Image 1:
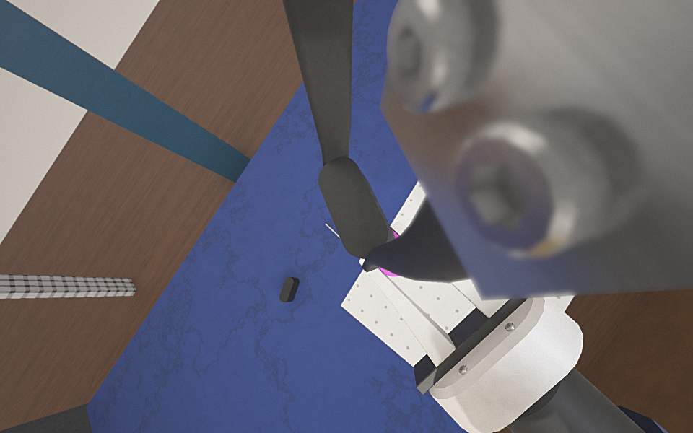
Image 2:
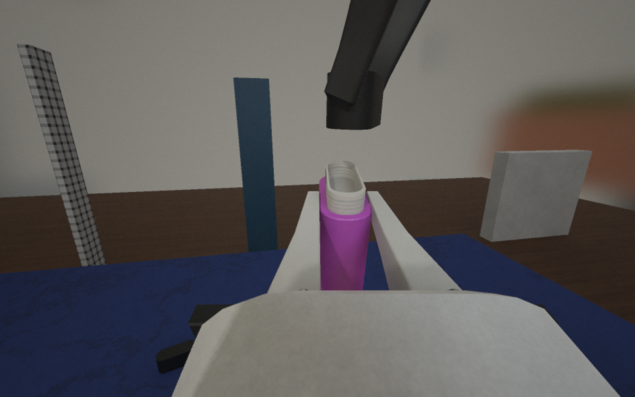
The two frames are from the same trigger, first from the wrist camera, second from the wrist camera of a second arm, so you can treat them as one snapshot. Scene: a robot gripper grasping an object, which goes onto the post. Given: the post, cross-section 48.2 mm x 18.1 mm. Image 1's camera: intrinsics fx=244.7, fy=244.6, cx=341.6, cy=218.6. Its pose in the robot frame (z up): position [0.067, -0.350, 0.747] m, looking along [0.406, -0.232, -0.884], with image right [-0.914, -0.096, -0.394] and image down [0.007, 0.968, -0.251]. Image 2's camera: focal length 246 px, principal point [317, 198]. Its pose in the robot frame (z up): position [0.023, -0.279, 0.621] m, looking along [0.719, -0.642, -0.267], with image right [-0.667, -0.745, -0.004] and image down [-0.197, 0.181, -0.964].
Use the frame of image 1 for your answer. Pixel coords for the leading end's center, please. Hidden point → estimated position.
[363, 215]

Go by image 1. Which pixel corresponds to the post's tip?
[375, 239]

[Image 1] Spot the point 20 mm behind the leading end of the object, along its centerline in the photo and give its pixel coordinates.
[352, 206]

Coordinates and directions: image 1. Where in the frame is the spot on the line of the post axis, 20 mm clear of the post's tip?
[370, 238]

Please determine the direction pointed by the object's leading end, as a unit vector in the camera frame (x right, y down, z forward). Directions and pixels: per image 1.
[0.33, 0.21, 0.92]

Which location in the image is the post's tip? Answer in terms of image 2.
[343, 175]

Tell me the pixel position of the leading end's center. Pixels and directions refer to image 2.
[355, 126]

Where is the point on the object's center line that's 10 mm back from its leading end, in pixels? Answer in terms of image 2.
[357, 106]

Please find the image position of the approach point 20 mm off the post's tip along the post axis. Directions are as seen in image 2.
[345, 137]

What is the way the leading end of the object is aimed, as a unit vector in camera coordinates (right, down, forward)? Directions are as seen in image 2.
[-0.01, 0.94, 0.35]

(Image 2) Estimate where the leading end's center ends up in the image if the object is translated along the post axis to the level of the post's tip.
[352, 167]

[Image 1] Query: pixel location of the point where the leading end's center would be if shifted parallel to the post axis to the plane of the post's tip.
[369, 220]

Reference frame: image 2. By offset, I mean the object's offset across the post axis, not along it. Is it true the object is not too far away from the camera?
No

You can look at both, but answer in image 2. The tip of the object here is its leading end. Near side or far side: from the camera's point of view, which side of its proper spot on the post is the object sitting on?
Far side

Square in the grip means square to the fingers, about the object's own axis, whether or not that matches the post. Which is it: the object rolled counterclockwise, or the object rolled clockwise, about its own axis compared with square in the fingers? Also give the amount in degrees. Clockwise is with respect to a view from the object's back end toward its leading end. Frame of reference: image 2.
Counterclockwise, 2°

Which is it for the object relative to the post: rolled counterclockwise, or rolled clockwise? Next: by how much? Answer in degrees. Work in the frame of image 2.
Clockwise, 20°

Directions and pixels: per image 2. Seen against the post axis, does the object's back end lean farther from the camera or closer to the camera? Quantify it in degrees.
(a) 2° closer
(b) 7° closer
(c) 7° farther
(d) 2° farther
c

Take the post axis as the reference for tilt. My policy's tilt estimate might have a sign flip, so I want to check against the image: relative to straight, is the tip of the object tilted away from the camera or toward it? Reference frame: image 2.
The tip is tilted toward the camera.
